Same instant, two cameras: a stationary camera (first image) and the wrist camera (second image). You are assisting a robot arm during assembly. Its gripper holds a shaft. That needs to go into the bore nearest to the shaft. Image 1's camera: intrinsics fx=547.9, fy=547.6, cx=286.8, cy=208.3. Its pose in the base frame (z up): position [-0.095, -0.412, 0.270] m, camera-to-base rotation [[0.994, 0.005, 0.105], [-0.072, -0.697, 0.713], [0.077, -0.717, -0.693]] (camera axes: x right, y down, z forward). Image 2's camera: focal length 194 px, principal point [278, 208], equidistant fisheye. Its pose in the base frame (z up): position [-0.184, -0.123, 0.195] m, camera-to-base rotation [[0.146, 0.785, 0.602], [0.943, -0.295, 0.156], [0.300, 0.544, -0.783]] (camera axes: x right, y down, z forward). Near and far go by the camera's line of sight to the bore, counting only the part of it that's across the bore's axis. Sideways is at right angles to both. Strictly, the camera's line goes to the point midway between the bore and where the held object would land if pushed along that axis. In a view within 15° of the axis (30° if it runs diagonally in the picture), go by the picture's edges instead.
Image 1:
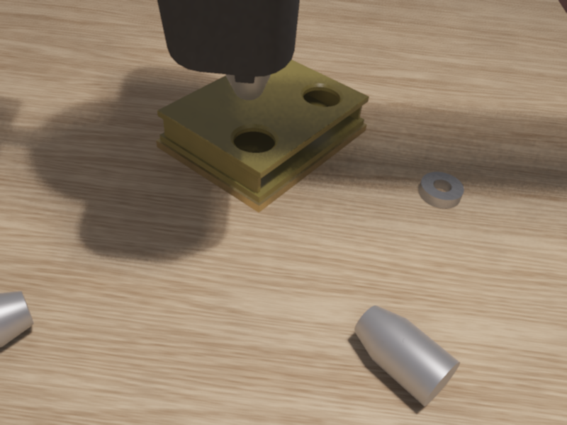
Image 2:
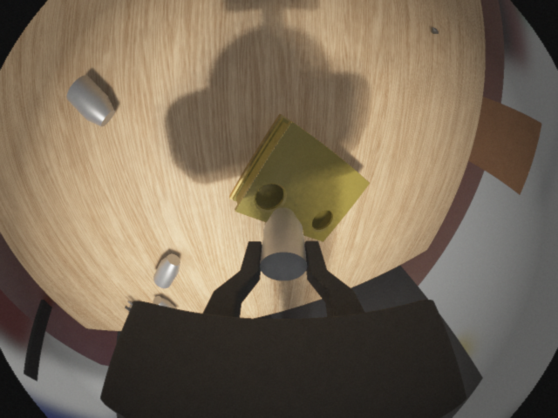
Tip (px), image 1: [248, 88]
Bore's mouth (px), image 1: [254, 138]
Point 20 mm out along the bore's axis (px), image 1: [255, 114]
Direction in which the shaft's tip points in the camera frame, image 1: [-0.04, 0.47, 0.88]
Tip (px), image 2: [283, 217]
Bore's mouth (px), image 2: [270, 198]
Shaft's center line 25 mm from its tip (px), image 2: [283, 237]
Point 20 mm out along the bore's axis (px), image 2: [276, 209]
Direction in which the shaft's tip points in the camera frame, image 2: [0.01, -0.57, 0.82]
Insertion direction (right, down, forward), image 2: [-0.30, -0.54, 0.78]
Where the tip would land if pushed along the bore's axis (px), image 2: [270, 193]
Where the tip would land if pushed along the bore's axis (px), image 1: [247, 137]
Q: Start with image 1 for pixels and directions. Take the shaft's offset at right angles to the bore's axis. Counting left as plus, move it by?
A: -5 mm
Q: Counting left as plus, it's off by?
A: 5 mm
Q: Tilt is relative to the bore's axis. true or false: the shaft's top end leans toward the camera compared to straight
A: true
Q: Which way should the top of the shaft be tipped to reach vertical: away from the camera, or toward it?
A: away
